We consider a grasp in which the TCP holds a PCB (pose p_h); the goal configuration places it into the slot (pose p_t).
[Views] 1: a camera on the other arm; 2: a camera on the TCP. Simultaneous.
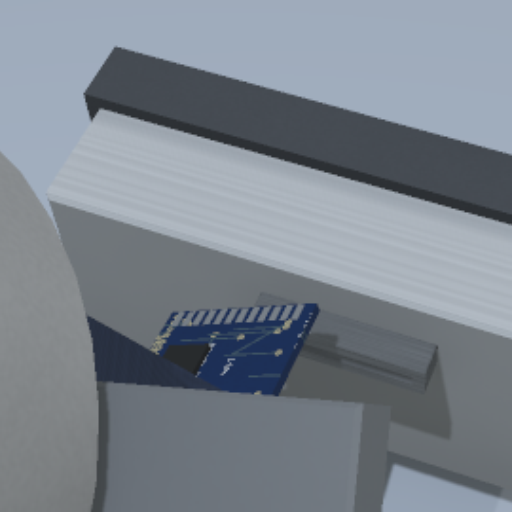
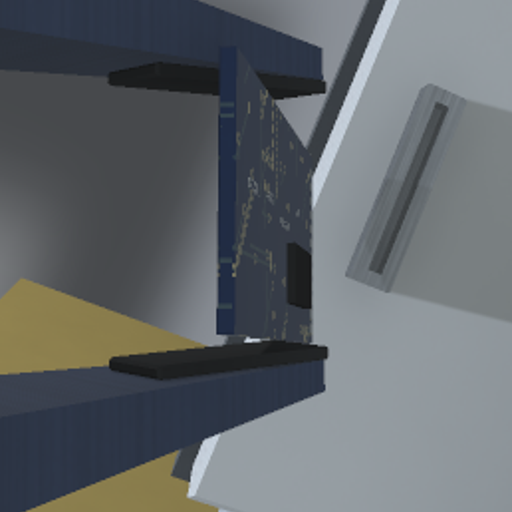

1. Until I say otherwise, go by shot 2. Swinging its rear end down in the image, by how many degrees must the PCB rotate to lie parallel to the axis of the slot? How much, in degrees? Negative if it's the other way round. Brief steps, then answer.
Tip at [307, 249]
50 mm back along its center line: [239, 197]
If it were straight, that would be at [339, 267]
The difference has a component of 70.0 px up in the image
At about 10.28 px/mm, that's 70.0 / 10.28 = 6.8 mm
Its rear end leans asin(6.8 / 50) = 8° that way, so its tip points down in the image
Final answer: 8

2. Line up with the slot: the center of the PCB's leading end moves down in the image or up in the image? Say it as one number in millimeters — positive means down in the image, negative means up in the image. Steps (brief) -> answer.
Tip at [307, 249], slot at [409, 187]
Gap along the axis ≈ 3.0 mm
Pushed straight in, it lands at [306, 249]
Its miss has a component of 61.3 px down in the image
Scale that way ≈ 6.76 px/mm
Offset = 61.3 / 6.76 = 9.1 mm
Final answer: -9.1

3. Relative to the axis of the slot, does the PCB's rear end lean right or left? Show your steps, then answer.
Tip at [307, 249]
50 mm back along its center line: [239, 197]
If it were straight, that would be at [339, 267]
The difference has a component of 99.1 px left
At about 10.44 px/mm, that's 99.1 / 10.44 = 9.5 mm
Its rear end leans asin(9.5 / 50) = 11° that way, so its tip points right
Final answer: left

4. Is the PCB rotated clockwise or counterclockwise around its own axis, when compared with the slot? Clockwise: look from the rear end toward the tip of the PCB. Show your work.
Across its tip, its midline runs from [307, 158] to [307, 343]
Matched to the slot, that would run from [342, 164] to [271, 336]
So it's rolled about 23° counterclockwise
Final answer: counterclockwise
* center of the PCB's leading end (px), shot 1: [245, 310]
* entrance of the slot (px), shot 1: [335, 357]
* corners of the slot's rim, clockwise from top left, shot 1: [259, 330], [412, 377], [412, 384], [260, 337]
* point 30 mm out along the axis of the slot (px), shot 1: [266, 510]
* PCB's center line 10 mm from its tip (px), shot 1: [222, 351]
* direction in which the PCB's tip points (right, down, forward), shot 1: [0.28, -0.65, 0.71]
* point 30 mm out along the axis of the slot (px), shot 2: [447, 182]
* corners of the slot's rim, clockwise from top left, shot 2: [436, 101], [449, 107], [381, 274], [367, 269]
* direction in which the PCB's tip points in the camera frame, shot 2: [-0.05, 0.14, 0.99]
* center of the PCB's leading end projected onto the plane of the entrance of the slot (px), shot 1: [252, 296]
